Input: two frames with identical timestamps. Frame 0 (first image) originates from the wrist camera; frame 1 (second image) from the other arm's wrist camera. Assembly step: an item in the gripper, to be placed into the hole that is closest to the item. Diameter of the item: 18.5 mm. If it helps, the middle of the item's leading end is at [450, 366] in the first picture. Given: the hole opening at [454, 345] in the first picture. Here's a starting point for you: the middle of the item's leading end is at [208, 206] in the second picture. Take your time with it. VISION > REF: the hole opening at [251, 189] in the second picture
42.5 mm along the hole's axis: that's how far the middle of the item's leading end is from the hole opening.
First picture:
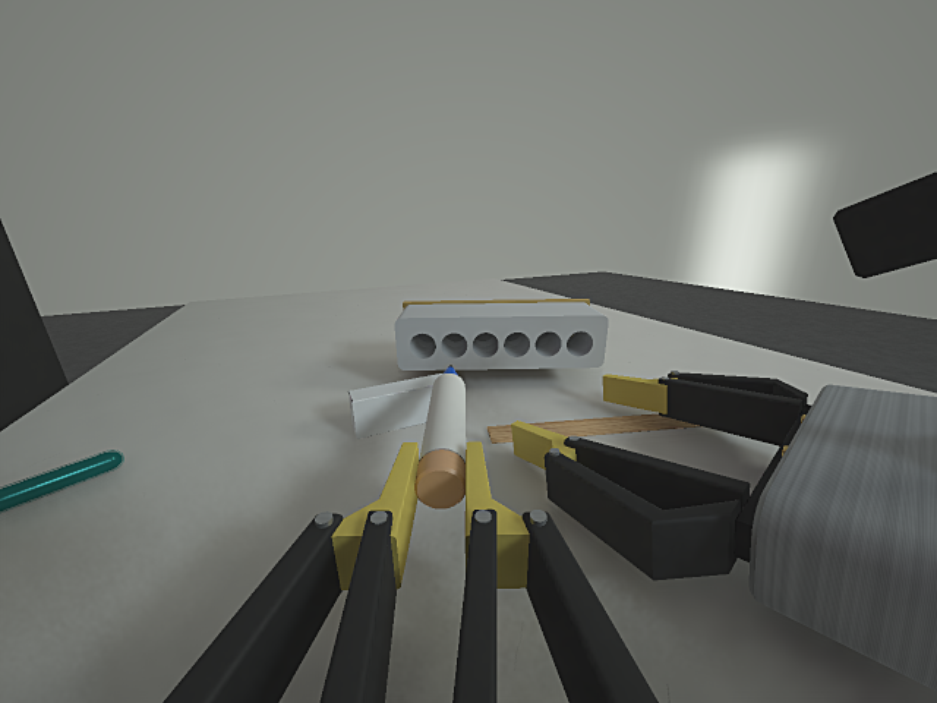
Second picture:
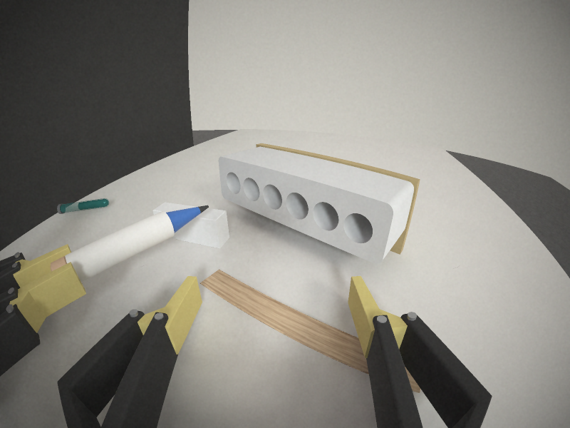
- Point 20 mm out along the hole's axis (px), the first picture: [453, 354]
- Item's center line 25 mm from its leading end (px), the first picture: [449, 381]
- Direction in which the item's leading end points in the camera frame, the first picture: [-0.01, -0.33, 0.94]
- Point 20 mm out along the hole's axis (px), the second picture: [232, 197]
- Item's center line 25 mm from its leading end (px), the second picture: [179, 218]
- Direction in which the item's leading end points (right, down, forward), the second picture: [0.63, -0.36, 0.68]
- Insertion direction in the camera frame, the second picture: [0.64, -0.36, 0.68]
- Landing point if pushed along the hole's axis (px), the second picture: [250, 189]
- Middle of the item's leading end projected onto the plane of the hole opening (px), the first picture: [453, 345]
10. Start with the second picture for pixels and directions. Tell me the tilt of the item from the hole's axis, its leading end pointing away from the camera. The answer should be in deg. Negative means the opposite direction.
0
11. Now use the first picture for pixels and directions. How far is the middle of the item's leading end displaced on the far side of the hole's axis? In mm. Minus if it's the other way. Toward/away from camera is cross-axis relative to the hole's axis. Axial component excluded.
0
